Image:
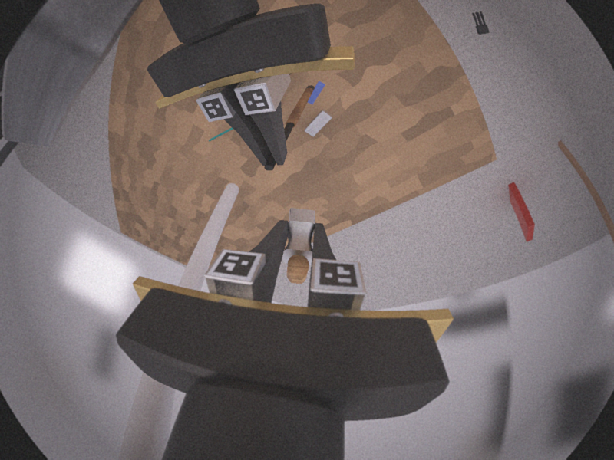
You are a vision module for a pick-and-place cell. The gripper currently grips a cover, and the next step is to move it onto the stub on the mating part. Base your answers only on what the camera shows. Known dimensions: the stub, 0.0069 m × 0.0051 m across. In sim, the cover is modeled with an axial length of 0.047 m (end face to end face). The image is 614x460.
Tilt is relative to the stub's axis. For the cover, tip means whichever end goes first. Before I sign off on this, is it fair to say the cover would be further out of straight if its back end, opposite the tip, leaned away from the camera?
No
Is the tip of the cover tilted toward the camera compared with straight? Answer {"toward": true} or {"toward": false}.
{"toward": false}
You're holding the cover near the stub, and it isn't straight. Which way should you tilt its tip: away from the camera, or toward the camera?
toward
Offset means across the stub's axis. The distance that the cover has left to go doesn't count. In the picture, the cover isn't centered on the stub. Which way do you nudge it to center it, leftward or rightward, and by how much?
Leftward, 31.9 mm
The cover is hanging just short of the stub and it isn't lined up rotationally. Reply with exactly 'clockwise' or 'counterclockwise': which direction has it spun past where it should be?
clockwise
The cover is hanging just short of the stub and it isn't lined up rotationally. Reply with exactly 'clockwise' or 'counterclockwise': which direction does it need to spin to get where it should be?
counterclockwise
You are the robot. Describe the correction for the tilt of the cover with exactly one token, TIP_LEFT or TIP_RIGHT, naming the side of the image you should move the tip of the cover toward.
TIP_RIGHT
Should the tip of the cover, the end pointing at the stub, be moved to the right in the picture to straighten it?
Yes
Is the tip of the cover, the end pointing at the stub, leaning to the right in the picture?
No
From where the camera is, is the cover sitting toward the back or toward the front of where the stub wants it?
back
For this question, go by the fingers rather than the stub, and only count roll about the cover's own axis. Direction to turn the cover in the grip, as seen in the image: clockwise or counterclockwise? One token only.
counterclockwise
